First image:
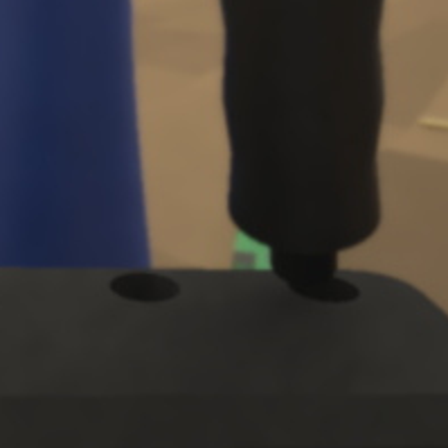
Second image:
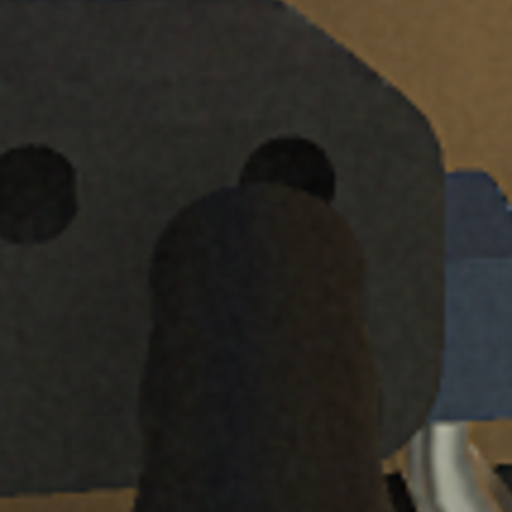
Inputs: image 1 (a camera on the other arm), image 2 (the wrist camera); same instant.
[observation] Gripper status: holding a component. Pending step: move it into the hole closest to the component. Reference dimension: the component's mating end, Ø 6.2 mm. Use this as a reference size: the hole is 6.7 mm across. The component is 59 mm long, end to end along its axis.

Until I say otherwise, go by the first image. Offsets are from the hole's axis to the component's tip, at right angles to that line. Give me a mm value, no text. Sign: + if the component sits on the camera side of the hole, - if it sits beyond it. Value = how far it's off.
2.2
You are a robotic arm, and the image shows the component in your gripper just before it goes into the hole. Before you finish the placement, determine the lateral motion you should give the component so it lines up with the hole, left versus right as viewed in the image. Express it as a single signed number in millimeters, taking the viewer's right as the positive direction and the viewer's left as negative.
+1.9 mm
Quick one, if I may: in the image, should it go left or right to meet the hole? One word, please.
right
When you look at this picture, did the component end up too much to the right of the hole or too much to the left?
left
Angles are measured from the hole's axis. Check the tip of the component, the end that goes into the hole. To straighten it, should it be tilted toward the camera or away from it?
Toward the camera
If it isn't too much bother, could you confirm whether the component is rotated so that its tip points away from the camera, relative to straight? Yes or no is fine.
Yes
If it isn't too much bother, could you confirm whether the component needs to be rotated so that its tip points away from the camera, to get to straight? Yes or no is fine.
No
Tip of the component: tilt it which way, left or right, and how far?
3° to the left
